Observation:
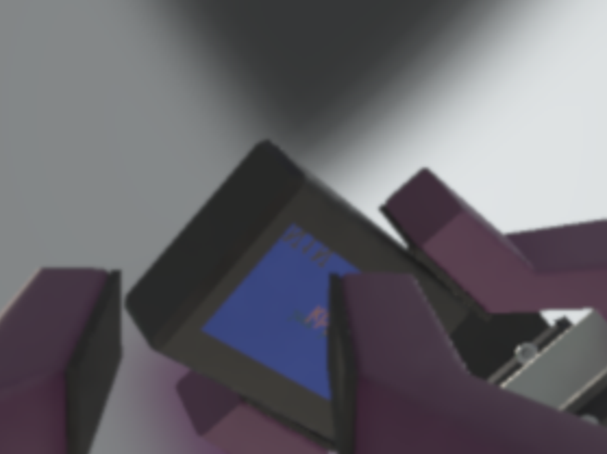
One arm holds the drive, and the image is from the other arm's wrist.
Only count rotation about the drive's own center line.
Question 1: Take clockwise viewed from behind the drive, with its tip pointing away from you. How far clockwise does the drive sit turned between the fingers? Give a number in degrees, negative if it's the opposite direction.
+7.2

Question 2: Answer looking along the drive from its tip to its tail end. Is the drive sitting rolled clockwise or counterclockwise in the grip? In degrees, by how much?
Counterclockwise, 7.2 degrees

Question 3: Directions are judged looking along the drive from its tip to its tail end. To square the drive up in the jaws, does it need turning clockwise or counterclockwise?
Clockwise

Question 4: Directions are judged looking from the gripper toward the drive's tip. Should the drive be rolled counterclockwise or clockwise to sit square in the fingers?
Counterclockwise
